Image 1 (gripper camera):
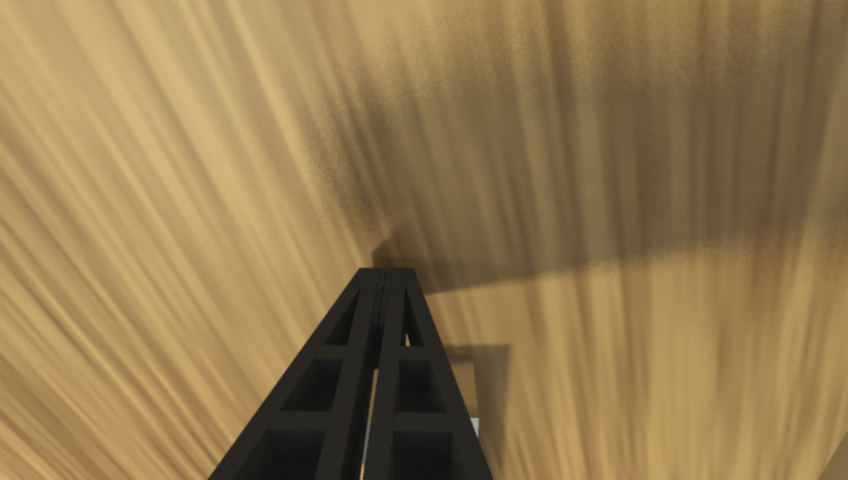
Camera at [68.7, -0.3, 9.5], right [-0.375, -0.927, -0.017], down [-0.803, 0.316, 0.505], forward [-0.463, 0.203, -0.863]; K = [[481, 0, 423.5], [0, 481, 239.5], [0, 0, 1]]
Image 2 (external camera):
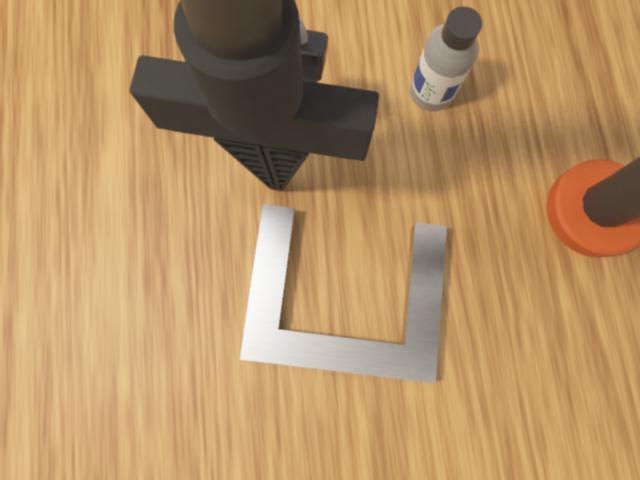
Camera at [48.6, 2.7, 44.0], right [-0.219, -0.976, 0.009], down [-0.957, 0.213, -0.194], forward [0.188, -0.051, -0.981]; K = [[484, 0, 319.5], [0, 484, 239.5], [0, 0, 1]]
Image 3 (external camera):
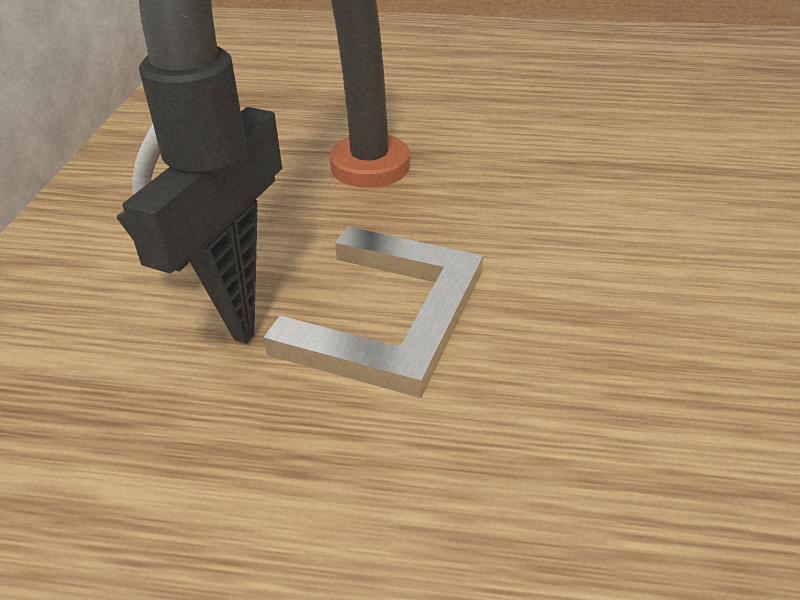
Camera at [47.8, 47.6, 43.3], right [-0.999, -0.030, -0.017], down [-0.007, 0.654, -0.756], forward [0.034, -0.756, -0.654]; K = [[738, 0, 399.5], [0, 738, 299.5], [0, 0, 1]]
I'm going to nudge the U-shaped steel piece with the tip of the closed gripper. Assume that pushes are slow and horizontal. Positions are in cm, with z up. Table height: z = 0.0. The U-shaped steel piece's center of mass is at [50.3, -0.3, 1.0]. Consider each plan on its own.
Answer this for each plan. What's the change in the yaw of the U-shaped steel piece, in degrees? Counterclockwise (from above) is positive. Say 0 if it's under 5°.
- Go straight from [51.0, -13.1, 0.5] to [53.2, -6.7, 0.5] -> 10
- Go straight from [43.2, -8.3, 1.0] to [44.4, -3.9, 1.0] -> -9
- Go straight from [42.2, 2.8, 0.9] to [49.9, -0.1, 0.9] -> 0
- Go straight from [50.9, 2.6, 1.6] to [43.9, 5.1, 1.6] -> 18
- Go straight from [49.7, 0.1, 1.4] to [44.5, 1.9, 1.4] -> 0
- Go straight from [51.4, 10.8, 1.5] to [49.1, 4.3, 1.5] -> 6
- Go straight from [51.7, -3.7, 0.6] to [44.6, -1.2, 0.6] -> -10
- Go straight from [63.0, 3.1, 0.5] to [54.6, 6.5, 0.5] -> 23
